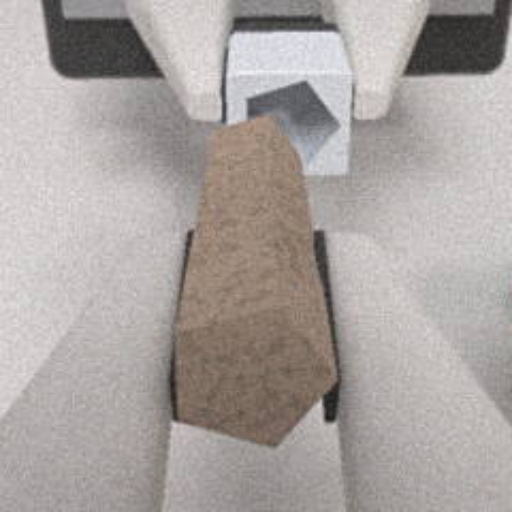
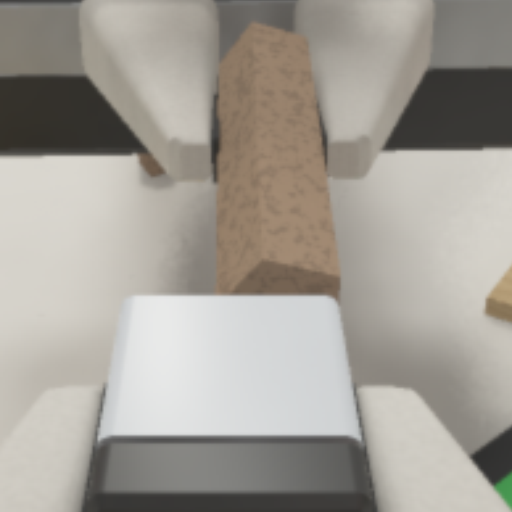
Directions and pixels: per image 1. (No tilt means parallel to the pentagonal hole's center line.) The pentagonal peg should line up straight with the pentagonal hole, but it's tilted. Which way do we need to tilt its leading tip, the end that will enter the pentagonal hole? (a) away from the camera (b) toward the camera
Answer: b
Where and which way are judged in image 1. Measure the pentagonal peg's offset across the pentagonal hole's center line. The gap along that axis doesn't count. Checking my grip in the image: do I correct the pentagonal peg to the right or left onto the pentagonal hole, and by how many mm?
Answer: Right, 5.7 mm
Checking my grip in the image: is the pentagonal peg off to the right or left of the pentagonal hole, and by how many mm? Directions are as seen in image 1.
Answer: Left, 5.7 mm
